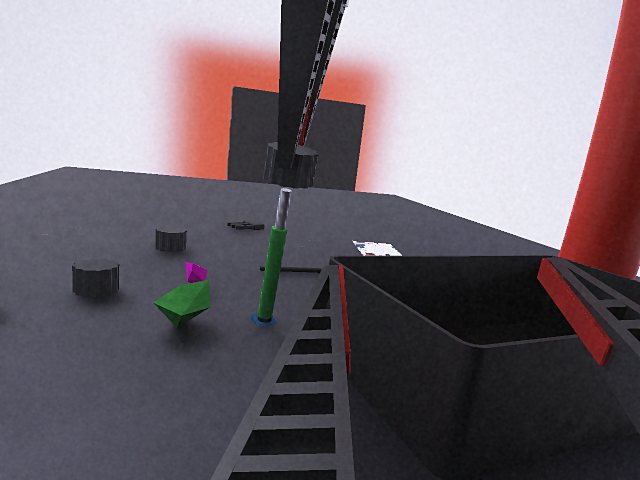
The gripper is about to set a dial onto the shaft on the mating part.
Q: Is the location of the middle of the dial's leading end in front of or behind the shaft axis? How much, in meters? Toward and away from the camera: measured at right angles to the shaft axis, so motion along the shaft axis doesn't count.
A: Can't tell exactly from this view: somewhere between 0.0020 m in front and 0.0080 m behind. A closer look or another angle would help.

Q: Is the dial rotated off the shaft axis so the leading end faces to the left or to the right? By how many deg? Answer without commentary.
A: 0.0 degrees

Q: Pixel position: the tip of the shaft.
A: [286, 190]

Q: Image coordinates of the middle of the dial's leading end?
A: [287, 180]

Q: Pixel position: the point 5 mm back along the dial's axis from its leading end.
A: [289, 173]

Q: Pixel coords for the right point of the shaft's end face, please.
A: [291, 190]

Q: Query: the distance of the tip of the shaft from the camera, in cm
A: 28.5 cm

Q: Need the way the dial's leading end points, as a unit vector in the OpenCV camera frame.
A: [-0.19, 0.91, 0.38]

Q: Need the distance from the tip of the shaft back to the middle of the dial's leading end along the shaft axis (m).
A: 0.0061

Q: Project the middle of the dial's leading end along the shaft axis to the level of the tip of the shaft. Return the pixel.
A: [286, 189]

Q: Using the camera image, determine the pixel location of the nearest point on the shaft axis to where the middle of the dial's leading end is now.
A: [287, 180]
